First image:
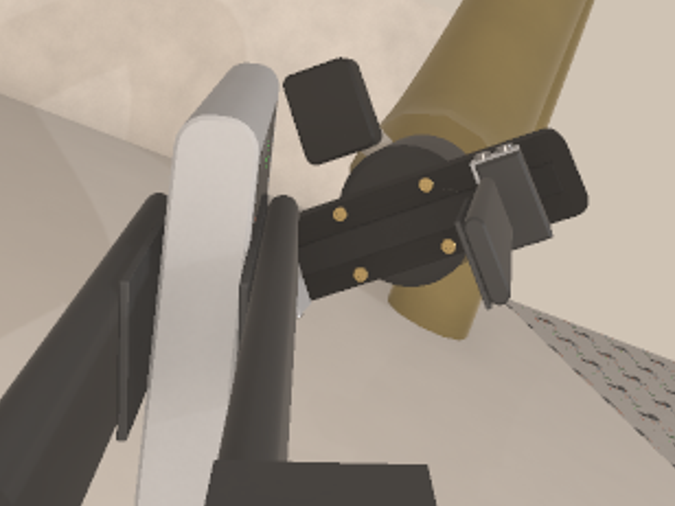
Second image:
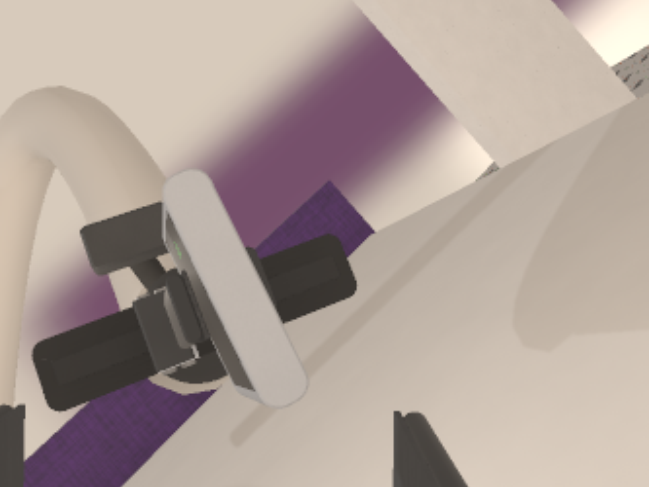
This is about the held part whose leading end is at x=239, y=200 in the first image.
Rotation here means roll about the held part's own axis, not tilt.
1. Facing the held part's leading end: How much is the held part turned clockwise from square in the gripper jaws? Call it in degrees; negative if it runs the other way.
-5
